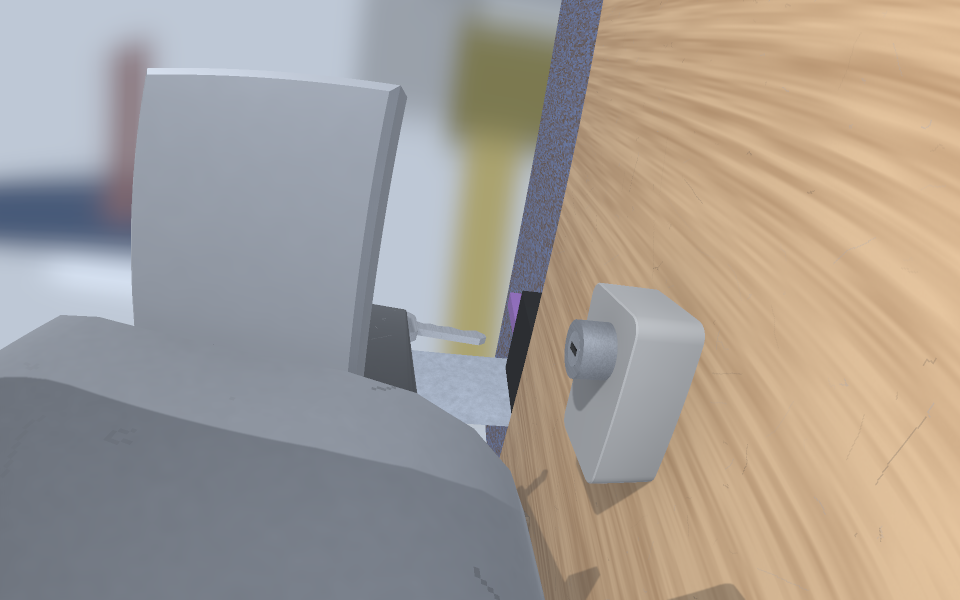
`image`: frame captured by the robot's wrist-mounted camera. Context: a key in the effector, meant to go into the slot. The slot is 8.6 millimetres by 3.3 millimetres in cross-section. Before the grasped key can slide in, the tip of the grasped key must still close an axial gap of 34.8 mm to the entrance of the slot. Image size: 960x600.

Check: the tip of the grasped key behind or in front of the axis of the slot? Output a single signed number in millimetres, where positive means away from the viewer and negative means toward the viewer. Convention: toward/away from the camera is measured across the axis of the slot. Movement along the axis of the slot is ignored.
2.6
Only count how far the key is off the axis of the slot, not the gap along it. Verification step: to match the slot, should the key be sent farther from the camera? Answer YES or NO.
NO
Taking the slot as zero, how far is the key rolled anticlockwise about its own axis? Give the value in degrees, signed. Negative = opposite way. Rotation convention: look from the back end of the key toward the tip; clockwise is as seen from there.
1.3
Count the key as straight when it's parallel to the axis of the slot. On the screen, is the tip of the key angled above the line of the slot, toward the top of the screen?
No
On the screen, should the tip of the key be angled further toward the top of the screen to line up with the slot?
Yes
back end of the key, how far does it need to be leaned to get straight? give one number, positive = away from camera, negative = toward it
+10.7°
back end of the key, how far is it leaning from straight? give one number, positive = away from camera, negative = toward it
-10.7°
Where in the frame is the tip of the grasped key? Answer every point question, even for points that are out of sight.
[484, 339]
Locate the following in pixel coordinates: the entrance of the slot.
[573, 348]
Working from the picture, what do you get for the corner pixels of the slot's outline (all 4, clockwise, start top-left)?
[571, 340], [577, 349], [575, 357], [569, 348]
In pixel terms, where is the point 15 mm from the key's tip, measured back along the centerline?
[446, 332]
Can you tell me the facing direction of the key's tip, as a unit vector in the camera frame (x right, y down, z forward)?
[0.94, 0.18, 0.28]
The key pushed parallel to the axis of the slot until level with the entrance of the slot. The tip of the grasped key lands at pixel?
[571, 346]
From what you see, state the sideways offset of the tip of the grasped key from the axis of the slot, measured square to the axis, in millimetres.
2.7
